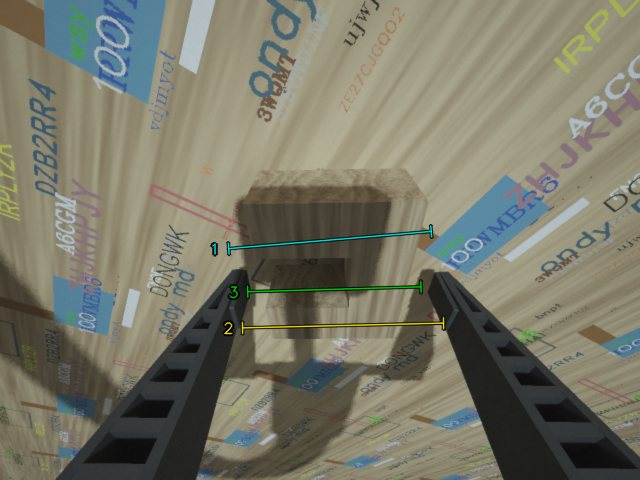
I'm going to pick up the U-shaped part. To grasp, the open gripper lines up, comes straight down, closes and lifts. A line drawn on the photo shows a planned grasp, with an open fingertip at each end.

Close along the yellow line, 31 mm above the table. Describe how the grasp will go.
The fingers miss it, and close on air.
